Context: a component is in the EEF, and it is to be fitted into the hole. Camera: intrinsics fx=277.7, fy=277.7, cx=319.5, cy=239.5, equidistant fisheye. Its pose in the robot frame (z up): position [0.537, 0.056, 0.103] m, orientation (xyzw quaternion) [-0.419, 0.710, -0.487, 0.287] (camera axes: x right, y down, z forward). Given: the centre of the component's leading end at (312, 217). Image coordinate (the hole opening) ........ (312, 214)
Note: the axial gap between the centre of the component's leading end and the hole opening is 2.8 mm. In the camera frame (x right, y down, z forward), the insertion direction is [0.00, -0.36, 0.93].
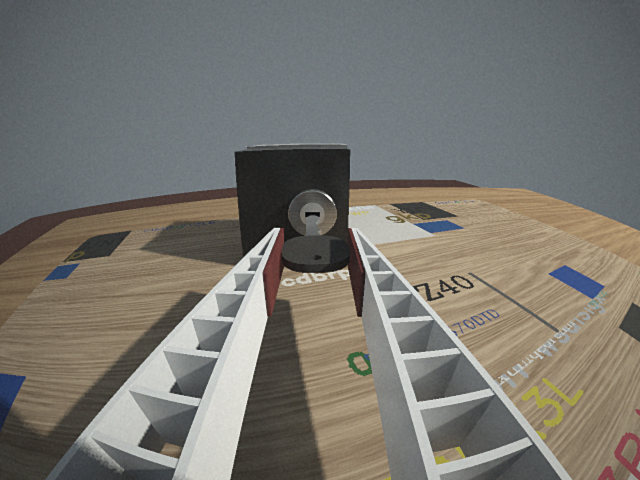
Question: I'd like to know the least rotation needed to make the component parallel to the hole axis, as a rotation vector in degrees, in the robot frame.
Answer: [1, 2, -3]
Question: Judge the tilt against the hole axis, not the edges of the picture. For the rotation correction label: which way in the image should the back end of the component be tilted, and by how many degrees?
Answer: Left, 3°
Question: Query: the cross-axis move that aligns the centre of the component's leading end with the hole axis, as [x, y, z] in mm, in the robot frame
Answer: [0.2, 0.3, 1.1]
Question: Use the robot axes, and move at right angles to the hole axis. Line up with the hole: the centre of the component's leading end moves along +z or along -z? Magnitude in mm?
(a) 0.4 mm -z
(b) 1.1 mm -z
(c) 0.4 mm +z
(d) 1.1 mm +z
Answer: d
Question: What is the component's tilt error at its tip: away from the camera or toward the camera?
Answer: The tip is off by 2° toward the camera.
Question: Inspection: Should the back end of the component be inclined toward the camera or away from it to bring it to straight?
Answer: The back end should be inclined 2° toward the camera.
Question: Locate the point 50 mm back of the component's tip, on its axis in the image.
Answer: (316, 259)
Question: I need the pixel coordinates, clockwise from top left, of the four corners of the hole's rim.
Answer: (304, 212), (319, 211), (319, 217), (305, 217)
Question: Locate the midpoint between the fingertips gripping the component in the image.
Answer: (315, 245)
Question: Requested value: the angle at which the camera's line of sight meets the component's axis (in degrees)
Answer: 19°
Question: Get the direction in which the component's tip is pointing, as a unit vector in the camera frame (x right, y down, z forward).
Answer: [-0.05, -0.40, 0.92]
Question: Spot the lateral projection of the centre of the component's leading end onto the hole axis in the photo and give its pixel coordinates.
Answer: (312, 216)
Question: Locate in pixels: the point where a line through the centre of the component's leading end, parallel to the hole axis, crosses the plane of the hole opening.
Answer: (313, 216)
